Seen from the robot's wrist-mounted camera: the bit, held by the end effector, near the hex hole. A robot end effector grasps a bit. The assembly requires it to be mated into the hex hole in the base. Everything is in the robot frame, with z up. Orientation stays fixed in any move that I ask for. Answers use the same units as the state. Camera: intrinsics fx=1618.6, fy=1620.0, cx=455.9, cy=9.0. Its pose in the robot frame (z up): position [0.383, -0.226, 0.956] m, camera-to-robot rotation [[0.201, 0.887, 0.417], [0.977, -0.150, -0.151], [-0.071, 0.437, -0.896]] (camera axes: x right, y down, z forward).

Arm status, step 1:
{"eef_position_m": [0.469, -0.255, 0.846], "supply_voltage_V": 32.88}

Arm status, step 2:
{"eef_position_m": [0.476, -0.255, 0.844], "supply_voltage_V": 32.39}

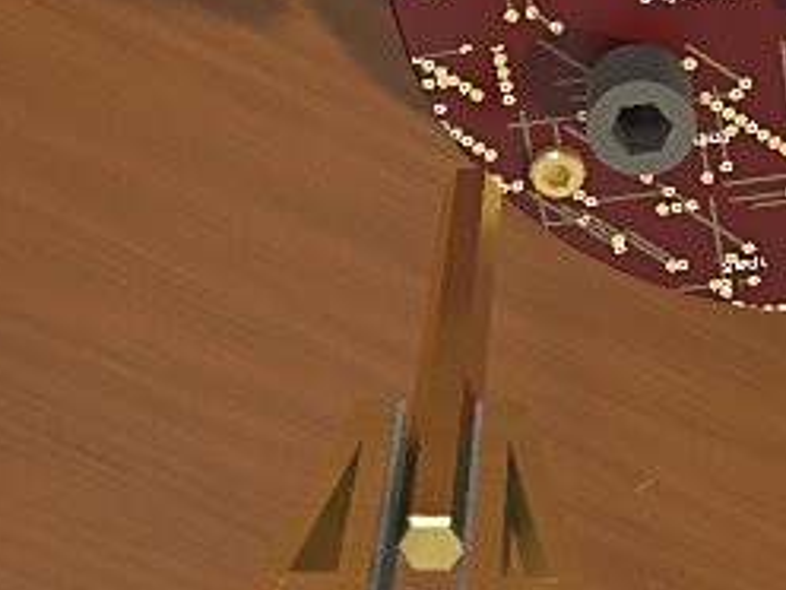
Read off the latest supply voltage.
32.39 V
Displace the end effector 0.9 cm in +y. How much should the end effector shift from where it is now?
[0.000, 0.009, 0.000]
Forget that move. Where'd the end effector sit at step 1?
[0.469, -0.255, 0.846]
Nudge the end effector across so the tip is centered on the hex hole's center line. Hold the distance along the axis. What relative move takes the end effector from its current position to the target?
[-0.004, 0.020, 0.000]
